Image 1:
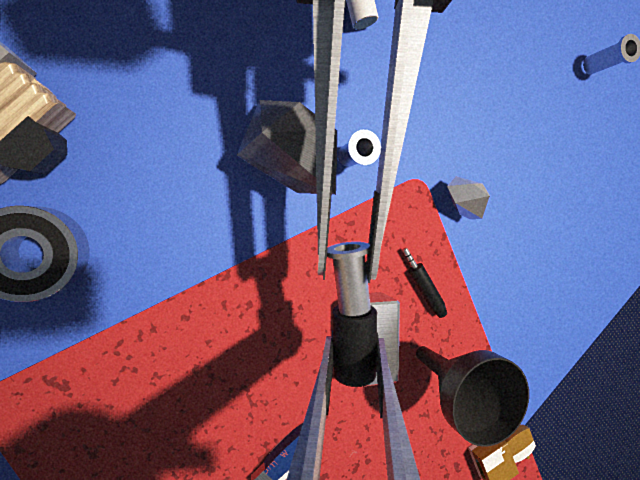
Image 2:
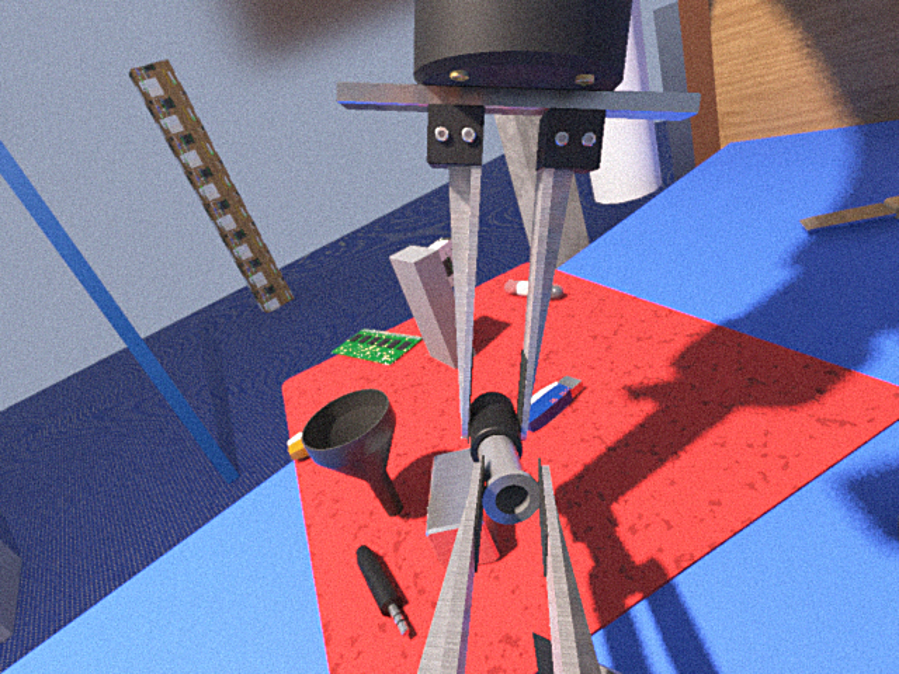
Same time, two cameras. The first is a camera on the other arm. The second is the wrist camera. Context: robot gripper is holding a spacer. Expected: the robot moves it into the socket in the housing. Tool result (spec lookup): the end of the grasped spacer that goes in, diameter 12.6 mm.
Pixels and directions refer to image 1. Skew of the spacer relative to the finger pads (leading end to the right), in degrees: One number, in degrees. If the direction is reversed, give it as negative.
11.8

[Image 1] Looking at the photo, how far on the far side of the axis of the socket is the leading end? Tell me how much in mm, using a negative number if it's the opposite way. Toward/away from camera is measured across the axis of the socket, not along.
-0.3
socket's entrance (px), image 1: (354, 310)
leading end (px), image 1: (354, 308)
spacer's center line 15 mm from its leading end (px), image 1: (350, 273)
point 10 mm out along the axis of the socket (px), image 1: (354, 286)
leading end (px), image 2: (496, 451)
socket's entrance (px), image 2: (496, 451)
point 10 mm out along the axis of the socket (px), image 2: (498, 468)
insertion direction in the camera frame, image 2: [0.03, -0.31, 0.95]
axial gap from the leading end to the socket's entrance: 0.8 mm
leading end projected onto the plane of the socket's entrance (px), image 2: (496, 450)
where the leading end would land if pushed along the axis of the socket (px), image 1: (354, 310)
